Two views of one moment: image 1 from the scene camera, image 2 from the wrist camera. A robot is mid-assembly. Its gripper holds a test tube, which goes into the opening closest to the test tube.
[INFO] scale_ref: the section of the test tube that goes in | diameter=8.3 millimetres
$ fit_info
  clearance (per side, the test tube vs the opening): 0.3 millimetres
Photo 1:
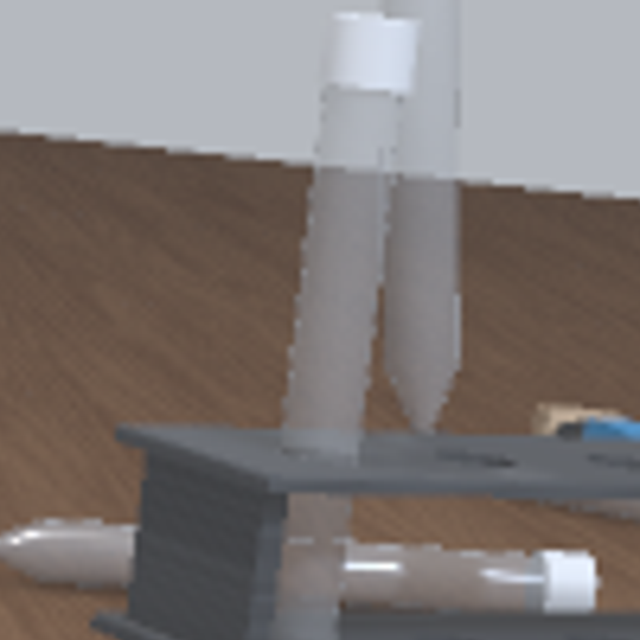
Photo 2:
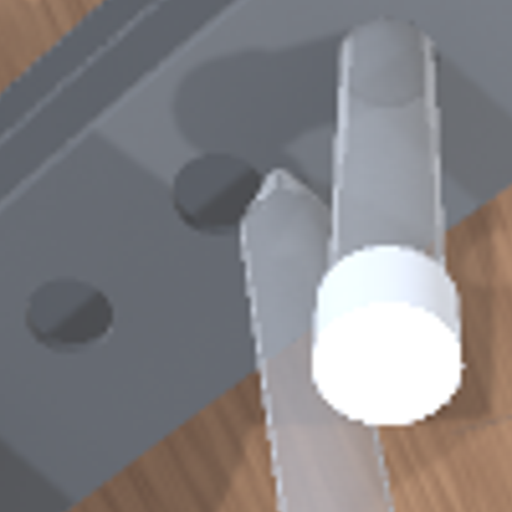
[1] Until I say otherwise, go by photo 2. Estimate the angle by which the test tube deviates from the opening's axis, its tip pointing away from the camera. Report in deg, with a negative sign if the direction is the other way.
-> -6
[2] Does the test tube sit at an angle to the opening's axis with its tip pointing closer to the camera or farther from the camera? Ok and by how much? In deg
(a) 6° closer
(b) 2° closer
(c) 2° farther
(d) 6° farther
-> a
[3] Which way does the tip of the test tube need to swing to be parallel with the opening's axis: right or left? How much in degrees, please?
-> right, 10°
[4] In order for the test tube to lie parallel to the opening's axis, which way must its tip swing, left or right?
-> right
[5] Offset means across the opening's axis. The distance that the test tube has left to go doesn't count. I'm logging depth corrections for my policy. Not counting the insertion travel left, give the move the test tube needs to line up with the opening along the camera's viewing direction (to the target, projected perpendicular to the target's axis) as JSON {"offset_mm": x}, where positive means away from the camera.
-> {"offset_mm": 4}
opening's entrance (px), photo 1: [475, 459]
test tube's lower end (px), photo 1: [422, 430]
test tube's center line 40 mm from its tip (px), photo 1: [418, 60]
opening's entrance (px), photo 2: [219, 195]
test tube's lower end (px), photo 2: [279, 178]
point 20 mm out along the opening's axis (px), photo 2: [200, 313]
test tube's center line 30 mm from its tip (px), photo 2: [318, 407]
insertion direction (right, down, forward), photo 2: [-0.02, -0.70, 0.72]
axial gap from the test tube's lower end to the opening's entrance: 3 mm
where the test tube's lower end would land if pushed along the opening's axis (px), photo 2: [280, 164]
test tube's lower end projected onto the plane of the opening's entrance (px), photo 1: [419, 455]
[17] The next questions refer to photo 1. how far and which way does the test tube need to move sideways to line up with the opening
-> 6 mm right
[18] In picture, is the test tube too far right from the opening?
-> No
